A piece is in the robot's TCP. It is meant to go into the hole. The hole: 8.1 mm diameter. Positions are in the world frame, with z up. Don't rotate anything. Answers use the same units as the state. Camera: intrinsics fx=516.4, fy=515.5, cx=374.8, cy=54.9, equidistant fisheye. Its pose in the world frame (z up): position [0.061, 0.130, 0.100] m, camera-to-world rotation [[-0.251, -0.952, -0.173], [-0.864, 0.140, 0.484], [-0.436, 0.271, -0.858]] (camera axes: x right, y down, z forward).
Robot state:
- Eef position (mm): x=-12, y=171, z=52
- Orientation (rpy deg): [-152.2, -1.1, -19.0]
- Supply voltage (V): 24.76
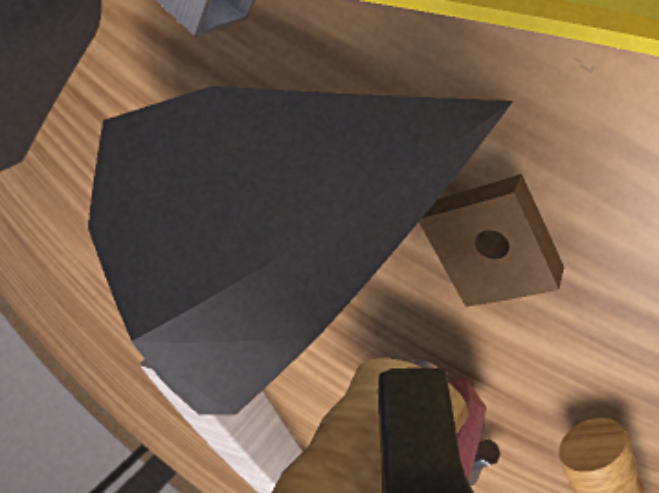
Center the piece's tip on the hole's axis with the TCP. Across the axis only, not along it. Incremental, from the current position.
x=8, y=-5, z=0

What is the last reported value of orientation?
[-152.2, -1.1, -19.0]

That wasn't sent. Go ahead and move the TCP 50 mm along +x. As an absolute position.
x=38, y=171, z=52
